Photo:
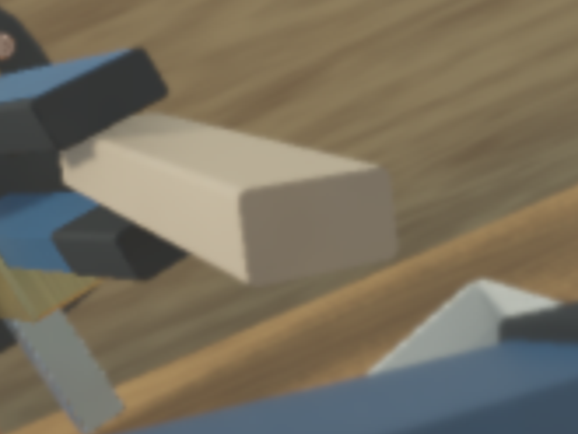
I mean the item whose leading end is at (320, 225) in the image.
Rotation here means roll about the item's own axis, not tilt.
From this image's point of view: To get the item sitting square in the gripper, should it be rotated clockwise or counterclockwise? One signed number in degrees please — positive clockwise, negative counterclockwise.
-21.3
